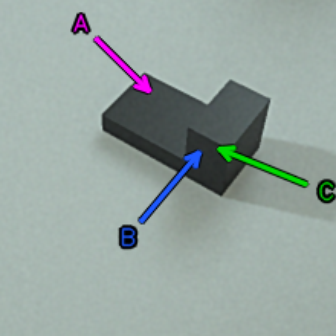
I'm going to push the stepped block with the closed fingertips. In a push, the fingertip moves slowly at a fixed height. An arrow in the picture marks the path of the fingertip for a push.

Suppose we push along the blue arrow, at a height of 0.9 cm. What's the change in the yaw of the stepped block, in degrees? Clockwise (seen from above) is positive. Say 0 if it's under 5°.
-38
